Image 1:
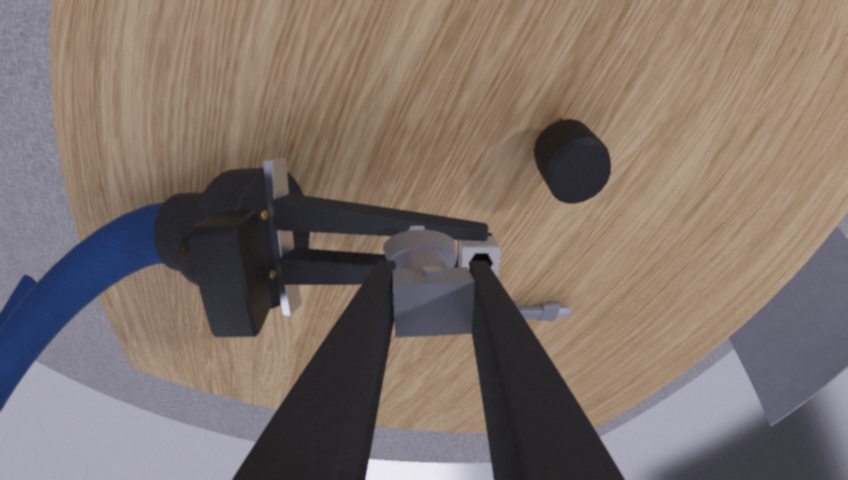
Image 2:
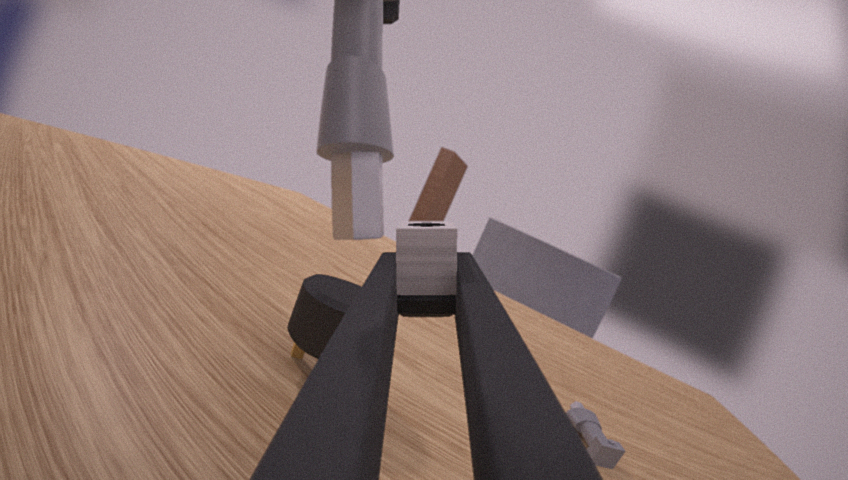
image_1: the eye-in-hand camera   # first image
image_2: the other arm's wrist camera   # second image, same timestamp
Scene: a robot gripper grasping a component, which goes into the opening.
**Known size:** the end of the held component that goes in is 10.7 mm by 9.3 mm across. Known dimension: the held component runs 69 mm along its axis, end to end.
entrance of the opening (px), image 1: (480, 263)
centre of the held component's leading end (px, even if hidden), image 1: (417, 236)
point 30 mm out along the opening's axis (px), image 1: (493, 293)
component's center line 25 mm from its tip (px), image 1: (421, 254)
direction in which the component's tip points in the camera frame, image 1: [-0.08, -0.29, 0.96]
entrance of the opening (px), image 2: (426, 224)
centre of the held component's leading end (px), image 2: (359, 238)
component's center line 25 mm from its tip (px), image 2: (357, 112)
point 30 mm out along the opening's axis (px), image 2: (426, 114)
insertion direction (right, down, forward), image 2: [0.00, 0.99, 0.15]
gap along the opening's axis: 0.5 mm
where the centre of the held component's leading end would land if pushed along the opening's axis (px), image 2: (359, 240)
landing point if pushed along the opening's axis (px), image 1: (417, 235)
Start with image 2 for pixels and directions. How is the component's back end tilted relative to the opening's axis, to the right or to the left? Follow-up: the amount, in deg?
1° left
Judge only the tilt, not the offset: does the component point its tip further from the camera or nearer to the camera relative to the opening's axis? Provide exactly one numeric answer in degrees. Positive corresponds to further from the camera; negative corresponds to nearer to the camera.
-4
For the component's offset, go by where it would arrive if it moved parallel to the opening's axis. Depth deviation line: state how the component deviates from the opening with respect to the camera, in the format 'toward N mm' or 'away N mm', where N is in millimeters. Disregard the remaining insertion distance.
toward 27.3 mm
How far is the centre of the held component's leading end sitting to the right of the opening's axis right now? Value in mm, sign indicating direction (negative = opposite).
-15.4
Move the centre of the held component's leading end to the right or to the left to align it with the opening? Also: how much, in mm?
15.4 mm right
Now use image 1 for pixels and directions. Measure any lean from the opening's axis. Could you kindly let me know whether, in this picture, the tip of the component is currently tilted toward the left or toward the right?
The tip is tilted toward the left.
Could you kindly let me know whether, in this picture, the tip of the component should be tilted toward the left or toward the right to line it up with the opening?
The tip should be tilted toward the right.
